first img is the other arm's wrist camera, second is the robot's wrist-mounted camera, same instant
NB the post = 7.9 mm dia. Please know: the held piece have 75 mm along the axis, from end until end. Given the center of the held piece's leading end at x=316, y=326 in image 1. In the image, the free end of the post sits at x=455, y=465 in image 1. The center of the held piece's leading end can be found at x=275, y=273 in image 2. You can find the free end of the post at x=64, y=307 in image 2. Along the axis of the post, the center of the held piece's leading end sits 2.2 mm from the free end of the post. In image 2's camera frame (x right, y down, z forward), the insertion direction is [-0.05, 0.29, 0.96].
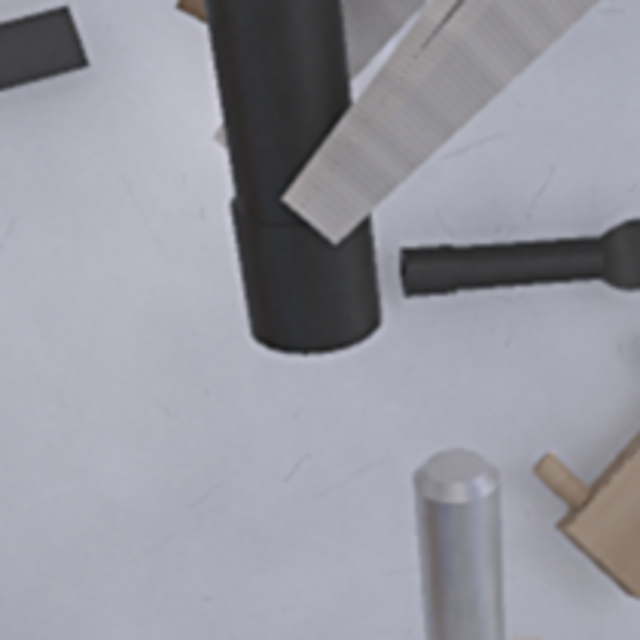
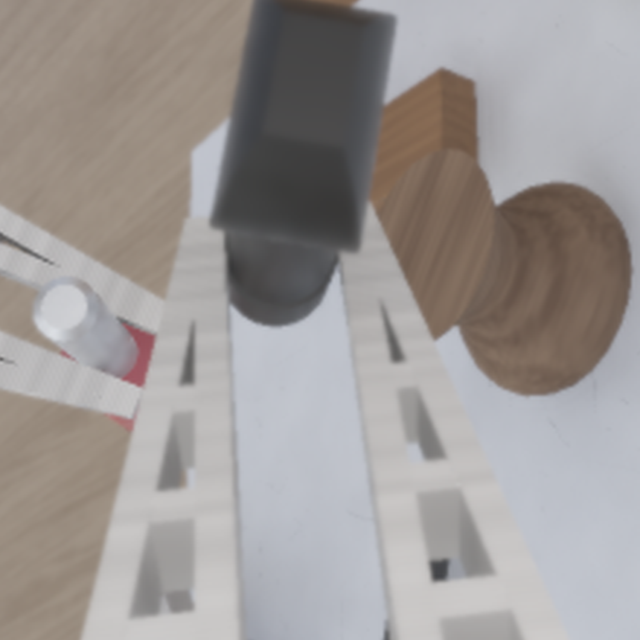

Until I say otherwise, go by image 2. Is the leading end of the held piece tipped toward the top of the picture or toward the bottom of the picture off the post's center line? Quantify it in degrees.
0.0°
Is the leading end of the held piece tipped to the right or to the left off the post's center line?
Left
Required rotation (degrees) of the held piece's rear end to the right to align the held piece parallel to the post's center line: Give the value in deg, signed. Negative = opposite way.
-3.4
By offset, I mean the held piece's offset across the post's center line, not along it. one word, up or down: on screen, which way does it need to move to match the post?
down
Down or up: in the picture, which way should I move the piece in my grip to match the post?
down
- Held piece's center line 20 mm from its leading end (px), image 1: x=290, y=130
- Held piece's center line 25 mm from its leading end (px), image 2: x=284, y=228
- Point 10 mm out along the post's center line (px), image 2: x=49, y=292
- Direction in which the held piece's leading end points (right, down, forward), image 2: [-0.11, 0.29, 0.95]
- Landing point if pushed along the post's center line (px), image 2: x=276, y=276
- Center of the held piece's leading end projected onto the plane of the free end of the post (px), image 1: x=319, y=345
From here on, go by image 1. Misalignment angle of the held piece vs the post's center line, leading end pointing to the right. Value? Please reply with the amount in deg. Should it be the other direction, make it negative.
1.1
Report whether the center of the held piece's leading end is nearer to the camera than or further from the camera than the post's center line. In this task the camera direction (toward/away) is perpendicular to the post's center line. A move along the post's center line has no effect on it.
Further
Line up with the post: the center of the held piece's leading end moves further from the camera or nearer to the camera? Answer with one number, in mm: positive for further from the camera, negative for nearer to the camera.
-22.9
